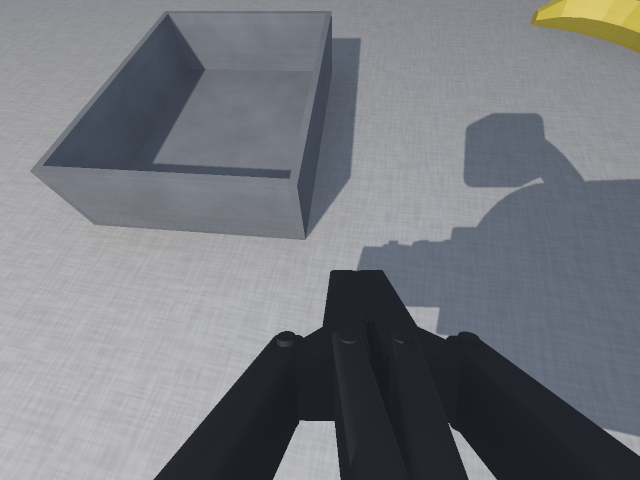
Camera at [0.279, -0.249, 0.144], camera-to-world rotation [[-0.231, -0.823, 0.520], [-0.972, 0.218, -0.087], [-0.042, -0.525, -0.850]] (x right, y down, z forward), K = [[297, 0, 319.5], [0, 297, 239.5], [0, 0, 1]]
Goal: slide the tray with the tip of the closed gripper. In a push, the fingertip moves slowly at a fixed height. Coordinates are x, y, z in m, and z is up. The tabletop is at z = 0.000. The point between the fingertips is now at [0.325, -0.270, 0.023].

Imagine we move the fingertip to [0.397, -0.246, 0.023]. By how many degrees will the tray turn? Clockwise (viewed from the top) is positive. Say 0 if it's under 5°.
0

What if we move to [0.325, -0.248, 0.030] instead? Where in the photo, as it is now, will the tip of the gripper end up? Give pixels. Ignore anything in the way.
[304, 295]

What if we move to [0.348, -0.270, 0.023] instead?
[341, 243]

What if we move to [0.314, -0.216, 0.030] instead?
[226, 343]

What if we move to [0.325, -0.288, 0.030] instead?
[397, 273]

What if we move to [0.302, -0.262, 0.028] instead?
[353, 346]

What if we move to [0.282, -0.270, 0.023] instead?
[392, 399]

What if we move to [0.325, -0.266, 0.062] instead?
[351, 246]
